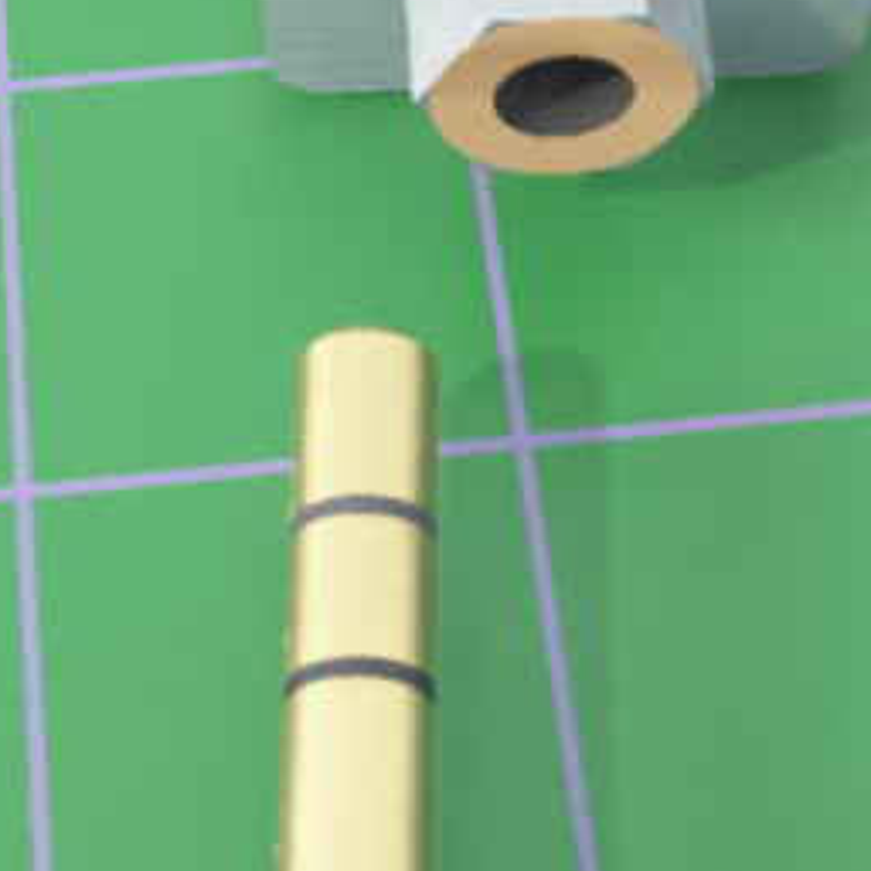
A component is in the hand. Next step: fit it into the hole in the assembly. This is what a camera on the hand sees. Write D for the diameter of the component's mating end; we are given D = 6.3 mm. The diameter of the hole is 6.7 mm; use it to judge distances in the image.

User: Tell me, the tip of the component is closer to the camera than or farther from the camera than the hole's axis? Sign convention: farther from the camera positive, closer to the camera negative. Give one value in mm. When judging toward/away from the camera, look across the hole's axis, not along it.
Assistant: 2.4

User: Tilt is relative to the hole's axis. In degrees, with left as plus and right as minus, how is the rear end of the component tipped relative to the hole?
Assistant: +4°

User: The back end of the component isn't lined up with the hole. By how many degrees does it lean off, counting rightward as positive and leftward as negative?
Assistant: -4°
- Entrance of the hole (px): (564, 97)
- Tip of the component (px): (368, 350)
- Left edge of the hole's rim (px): (492, 102)
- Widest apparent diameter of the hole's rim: 144 px
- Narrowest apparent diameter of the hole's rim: 83 px
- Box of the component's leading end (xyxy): [319, 324, 417, 375]
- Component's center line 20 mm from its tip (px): (358, 767)
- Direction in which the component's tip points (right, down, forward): [0.02, -0.80, 0.61]
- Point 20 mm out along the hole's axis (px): (600, 476)
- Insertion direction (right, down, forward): [-0.05, -0.79, 0.61]
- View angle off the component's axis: 59°
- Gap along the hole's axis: 11.5 mm
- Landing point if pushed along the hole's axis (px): (358, 141)
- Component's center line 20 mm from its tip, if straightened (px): (389, 766)
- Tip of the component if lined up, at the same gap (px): (584, 307)
